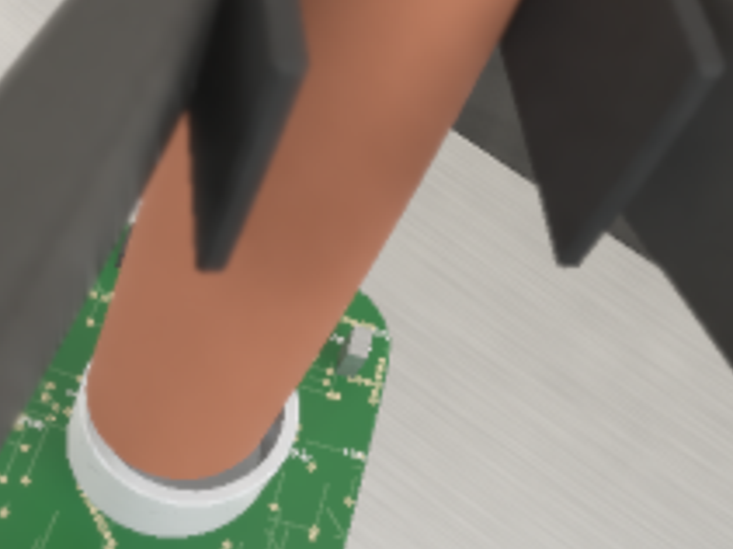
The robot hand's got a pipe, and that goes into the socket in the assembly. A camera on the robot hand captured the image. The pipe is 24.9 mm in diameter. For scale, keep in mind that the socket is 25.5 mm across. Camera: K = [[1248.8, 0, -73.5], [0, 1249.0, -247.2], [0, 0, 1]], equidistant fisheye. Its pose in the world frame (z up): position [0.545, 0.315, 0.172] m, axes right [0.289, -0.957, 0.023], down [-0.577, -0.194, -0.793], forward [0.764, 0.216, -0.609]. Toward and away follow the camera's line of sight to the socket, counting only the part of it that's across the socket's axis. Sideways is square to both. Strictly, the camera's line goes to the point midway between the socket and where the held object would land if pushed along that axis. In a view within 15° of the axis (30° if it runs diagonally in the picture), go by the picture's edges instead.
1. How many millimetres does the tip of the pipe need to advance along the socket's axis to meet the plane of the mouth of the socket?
2 mm
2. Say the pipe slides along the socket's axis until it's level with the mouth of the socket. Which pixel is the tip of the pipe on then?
(177,398)
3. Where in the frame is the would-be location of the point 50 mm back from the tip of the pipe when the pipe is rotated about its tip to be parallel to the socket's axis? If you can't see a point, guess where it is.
(273,190)
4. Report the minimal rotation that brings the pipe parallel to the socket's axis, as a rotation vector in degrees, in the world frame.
[0, 0, 0]
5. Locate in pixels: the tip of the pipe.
(180,392)
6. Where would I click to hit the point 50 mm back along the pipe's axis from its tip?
(273,190)
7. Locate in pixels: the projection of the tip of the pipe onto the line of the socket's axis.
(194,396)
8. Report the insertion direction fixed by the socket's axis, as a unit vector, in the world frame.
[0.00, 0.00, -1.00]
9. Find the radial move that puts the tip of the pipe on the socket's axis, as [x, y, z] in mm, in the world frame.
[-0.1, -1.9, 0.0]
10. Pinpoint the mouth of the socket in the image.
(191,402)
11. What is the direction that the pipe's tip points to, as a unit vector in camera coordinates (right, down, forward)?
[-0.02, 0.79, 0.61]
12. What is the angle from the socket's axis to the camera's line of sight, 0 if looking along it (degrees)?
26°
